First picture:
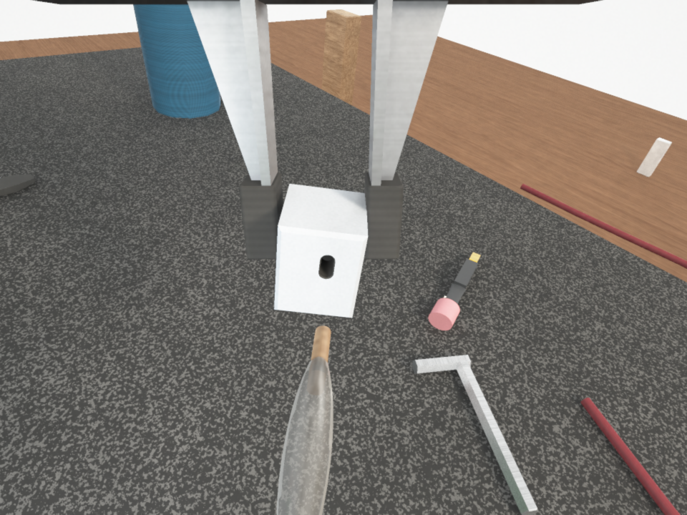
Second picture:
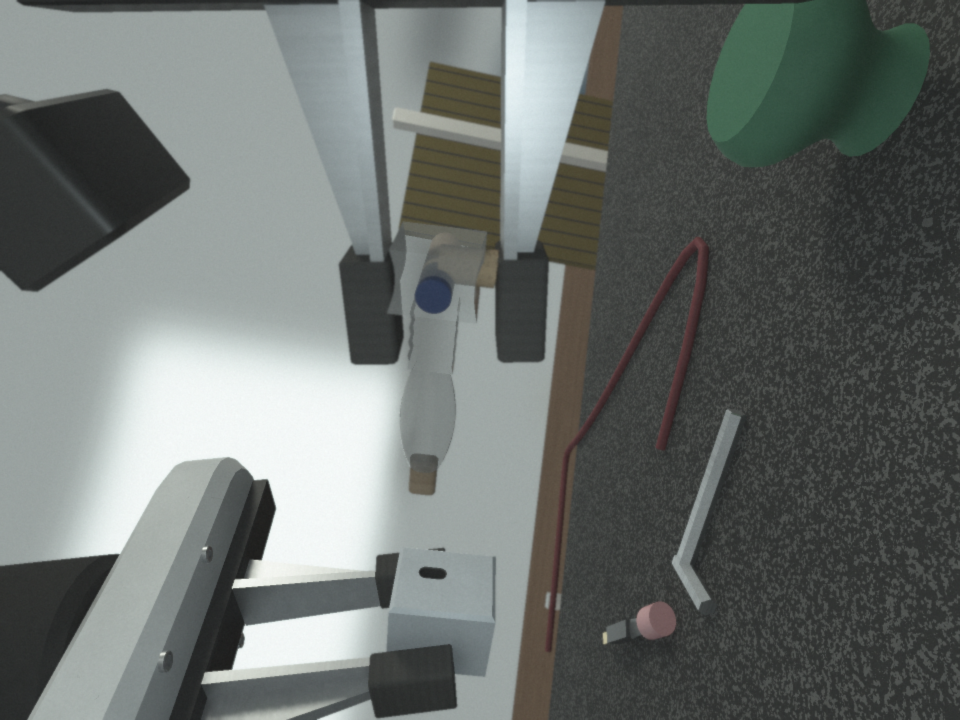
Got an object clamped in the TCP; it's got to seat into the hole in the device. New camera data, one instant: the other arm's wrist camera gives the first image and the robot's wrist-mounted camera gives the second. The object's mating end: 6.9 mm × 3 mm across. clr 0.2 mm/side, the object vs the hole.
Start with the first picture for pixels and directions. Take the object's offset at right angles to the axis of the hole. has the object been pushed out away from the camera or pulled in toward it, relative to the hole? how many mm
pulled in toward the camera, 5 mm
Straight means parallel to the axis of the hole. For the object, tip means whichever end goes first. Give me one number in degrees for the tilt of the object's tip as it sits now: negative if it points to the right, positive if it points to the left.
-2°
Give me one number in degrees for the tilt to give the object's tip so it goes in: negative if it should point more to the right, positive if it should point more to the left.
+2°
